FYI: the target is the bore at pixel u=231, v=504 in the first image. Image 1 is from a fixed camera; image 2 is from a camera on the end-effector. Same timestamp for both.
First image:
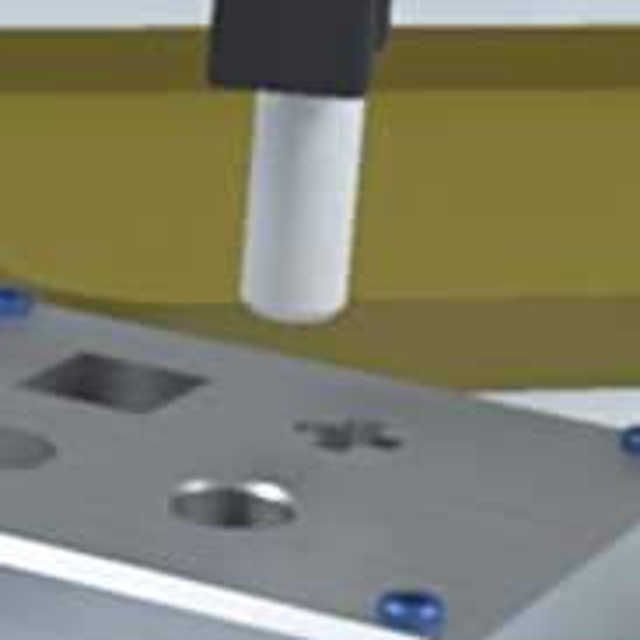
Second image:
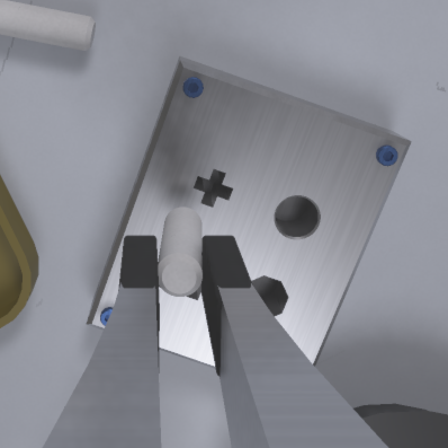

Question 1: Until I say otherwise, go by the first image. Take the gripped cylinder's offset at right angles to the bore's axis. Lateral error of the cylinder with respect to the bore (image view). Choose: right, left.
Right

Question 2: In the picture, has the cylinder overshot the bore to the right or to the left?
It has overshot to the right.

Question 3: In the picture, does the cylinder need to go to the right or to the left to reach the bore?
It needs to go to the left.

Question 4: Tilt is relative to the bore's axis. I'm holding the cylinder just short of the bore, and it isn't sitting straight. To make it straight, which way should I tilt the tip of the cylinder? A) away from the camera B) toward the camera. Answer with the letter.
A

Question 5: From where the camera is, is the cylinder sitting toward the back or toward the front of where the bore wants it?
back

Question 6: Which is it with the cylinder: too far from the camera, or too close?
Too far from the camera, 30.5 mm.
